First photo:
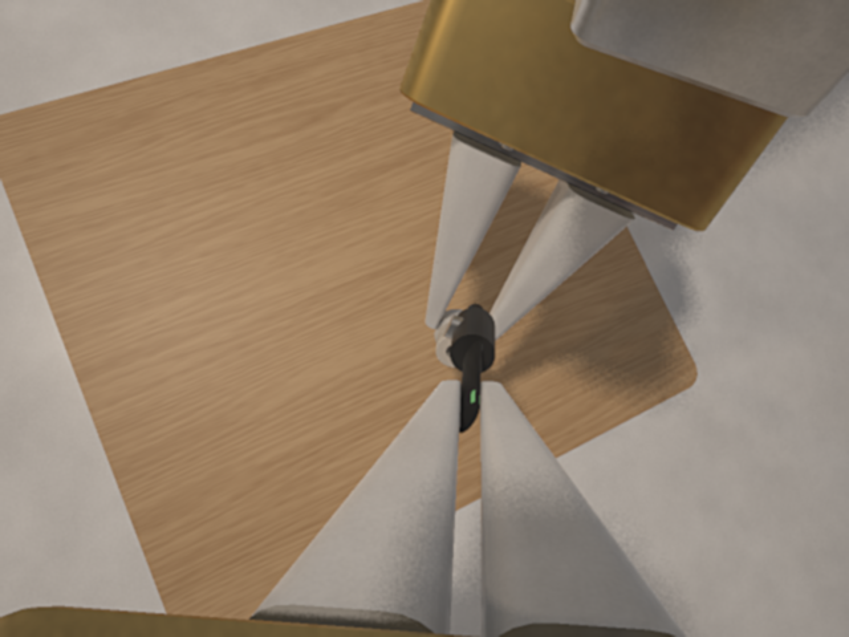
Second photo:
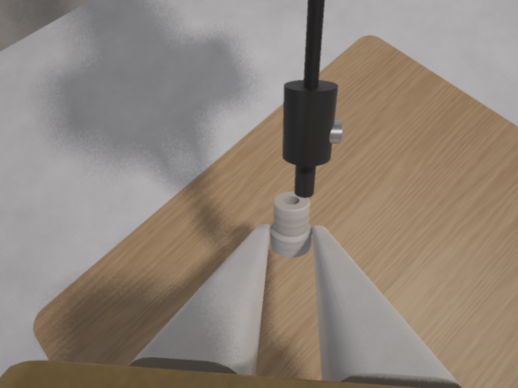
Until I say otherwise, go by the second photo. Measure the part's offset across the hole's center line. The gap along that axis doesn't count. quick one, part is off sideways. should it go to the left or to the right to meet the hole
to the left
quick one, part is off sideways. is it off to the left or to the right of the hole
to the right
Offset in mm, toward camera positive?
28 mm
